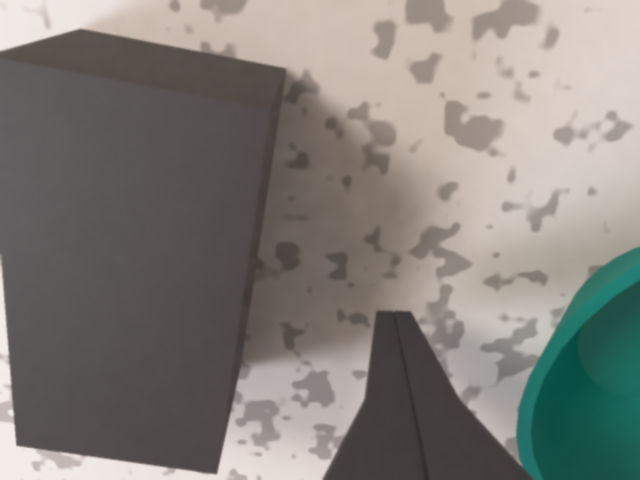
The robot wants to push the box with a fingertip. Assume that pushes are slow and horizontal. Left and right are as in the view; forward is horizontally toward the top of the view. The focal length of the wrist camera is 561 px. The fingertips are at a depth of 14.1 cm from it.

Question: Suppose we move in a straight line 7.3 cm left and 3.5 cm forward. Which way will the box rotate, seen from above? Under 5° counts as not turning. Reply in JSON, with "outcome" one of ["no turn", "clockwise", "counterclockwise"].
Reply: {"outcome": "counterclockwise"}

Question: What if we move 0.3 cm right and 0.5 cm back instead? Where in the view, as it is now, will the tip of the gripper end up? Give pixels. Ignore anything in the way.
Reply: [401, 354]

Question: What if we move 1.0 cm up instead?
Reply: [395, 362]
